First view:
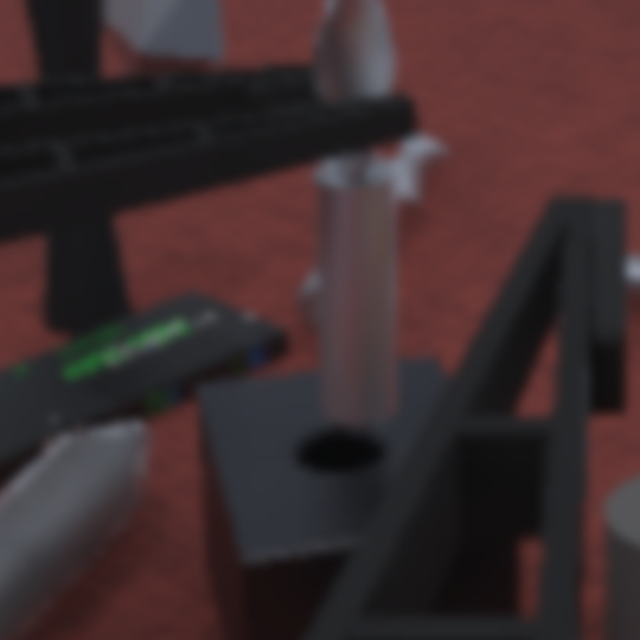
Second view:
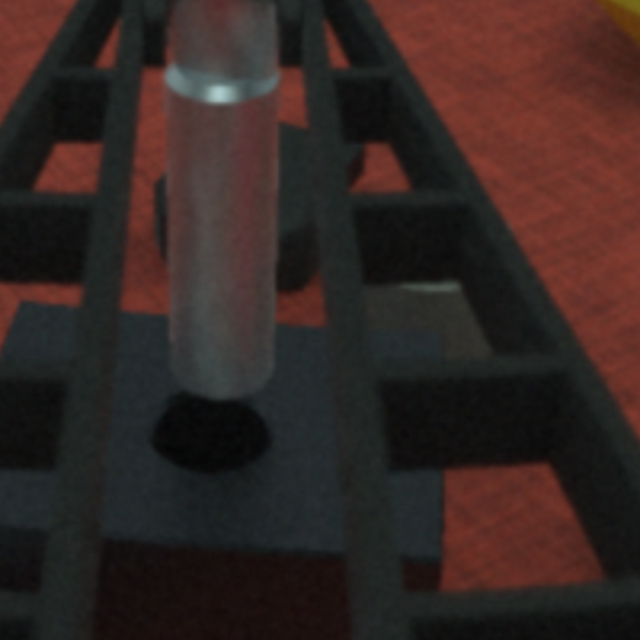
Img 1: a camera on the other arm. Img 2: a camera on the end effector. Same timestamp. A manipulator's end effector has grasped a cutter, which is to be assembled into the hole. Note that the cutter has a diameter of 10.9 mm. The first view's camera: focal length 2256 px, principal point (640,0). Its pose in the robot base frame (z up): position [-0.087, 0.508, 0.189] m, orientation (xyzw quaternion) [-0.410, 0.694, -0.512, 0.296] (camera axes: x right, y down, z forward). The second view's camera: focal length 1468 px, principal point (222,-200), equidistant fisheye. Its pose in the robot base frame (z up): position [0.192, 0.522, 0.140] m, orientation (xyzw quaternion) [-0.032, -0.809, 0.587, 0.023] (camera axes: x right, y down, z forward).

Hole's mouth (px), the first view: (340,449)
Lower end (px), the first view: (359,413)
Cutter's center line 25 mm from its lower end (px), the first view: (356,251)
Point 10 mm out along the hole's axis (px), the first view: (337,386)
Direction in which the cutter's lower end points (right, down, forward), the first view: [-0.02, 0.95, 0.30]
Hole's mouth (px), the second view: (210,428)
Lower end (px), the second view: (222,373)
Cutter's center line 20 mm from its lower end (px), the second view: (222,221)
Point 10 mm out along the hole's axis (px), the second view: (210,359)
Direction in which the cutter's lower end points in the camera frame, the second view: [0.00, 0.95, 0.30]
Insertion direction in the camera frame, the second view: [0.00, 0.95, 0.31]
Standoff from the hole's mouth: 6 mm
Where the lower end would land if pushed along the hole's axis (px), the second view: (222,412)
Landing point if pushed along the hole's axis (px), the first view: (360,449)
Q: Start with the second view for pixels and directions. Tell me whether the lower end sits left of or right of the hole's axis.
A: Right
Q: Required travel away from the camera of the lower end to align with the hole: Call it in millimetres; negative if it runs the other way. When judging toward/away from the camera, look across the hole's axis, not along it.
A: -3
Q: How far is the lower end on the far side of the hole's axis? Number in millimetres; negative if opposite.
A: +3
